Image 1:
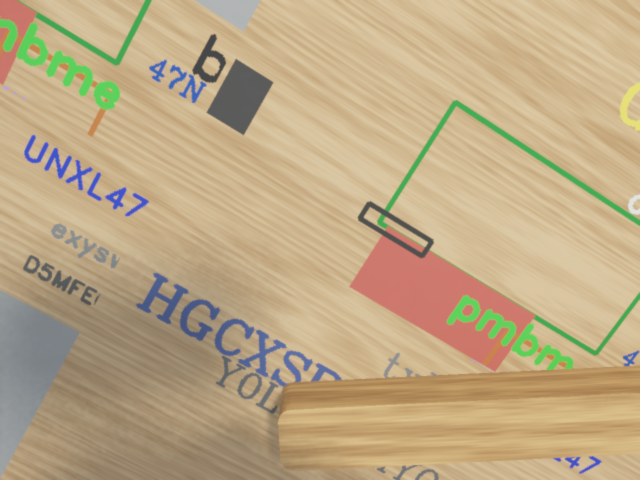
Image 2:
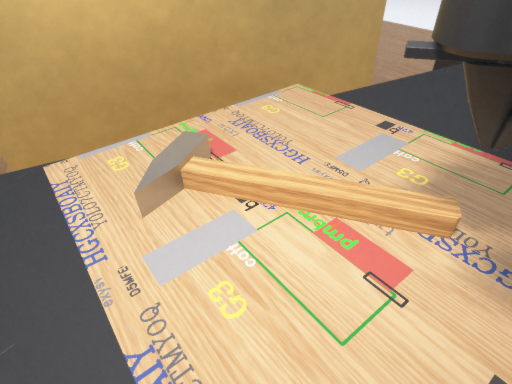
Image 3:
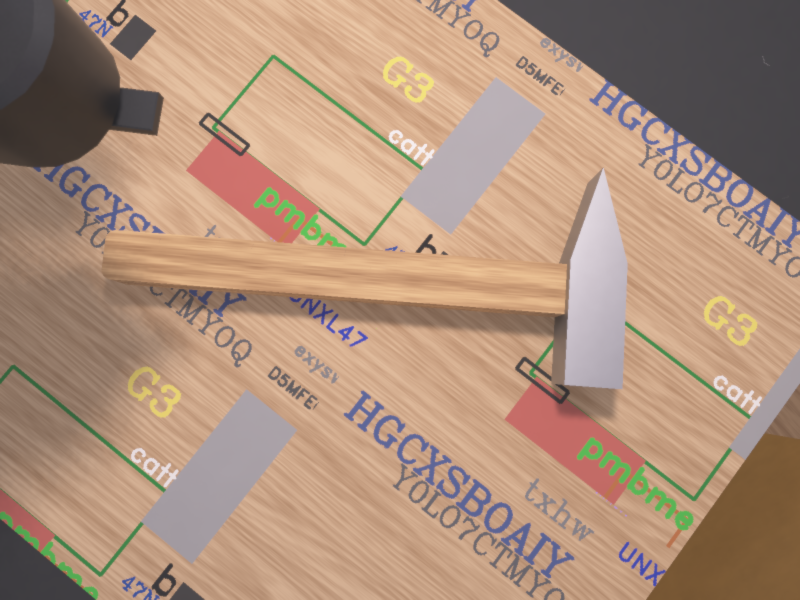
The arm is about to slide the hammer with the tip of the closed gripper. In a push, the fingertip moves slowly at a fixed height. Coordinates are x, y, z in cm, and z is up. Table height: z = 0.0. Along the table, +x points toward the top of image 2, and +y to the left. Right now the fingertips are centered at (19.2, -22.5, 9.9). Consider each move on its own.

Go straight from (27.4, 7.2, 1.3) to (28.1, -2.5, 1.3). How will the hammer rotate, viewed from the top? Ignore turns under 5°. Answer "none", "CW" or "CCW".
CCW

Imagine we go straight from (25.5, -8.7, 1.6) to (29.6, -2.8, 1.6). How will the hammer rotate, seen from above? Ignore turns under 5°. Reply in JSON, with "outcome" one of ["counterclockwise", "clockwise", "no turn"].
{"outcome": "counterclockwise"}

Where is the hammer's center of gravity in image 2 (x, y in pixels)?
(191, 168)

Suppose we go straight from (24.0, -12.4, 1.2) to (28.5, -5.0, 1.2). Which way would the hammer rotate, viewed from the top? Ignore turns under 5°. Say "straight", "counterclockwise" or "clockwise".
counterclockwise

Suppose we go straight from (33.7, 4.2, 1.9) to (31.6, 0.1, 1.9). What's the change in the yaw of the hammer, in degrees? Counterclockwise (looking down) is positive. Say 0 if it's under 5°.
0

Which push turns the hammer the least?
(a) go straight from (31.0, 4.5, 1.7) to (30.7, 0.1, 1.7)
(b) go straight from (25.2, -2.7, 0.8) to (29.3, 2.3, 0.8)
(a)

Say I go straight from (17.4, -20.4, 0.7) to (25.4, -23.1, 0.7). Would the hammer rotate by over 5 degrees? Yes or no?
Yes

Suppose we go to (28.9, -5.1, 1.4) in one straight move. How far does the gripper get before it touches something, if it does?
About 19.4 cm

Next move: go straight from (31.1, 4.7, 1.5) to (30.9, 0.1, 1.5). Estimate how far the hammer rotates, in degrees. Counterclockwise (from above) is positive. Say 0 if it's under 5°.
0

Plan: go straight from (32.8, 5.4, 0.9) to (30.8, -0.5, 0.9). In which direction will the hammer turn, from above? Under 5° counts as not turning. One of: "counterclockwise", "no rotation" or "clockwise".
no rotation
